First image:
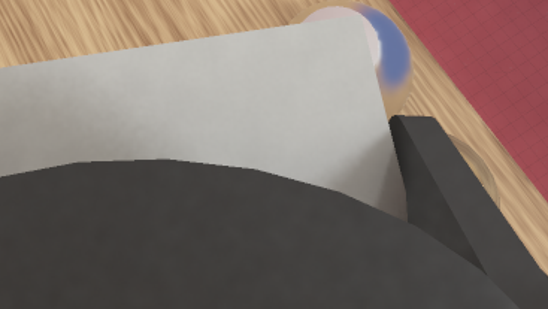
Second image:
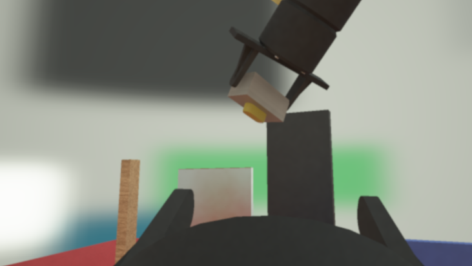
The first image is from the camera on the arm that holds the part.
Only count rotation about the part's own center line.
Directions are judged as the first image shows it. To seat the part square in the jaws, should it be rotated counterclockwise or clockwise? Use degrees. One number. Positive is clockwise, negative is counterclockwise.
12
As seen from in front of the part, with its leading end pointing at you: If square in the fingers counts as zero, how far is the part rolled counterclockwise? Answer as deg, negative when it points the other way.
-12
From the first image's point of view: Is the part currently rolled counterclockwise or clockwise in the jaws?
counterclockwise
